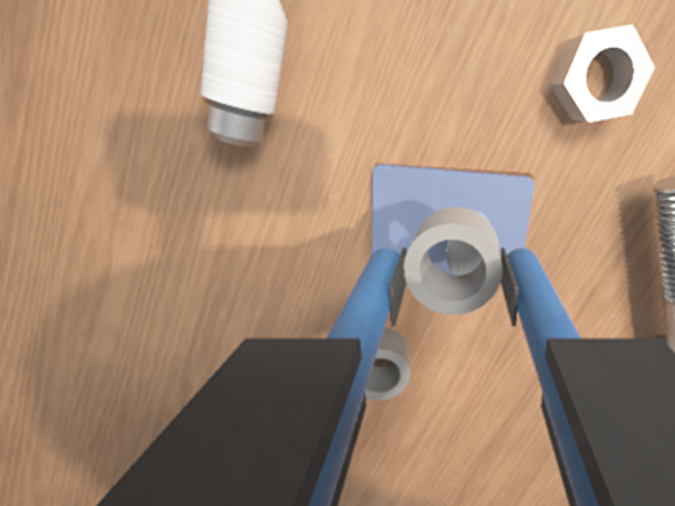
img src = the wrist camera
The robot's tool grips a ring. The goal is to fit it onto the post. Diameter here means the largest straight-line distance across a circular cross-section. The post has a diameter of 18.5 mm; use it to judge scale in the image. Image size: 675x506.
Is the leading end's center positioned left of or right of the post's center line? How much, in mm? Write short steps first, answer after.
Leading end at (456, 248), post at (471, 257)
Gap along the axis ≈ 8.0 mm
Pushed straight on, it lands at (456, 241)
Its miss has a component of 14.9 px left
Scale that way ≈ 2.73 px/mm
Offset = 14.9 / 2.73 = 5.5 mm
So: left, 5.5 mm

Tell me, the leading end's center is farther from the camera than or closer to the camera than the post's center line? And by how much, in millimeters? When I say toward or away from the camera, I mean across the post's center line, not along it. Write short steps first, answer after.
Leading end at (456, 248), post at (471, 257)
Gap along the axis ≈ 8.0 mm
Pushed straight on, it lands at (456, 241)
Its miss has a component of 15.8 px closer to the camera
Scale that way ≈ 2.57 px/mm
Offset = 15.8 / 2.57 = 6.1 mm
So: closer, 6.1 mm

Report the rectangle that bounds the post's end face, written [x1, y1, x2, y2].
[446, 233, 496, 280]

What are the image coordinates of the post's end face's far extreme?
(471, 280)

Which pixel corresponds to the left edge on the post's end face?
(446, 257)

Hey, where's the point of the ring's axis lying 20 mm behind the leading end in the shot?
(452, 270)

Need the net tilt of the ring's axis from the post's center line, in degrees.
2°
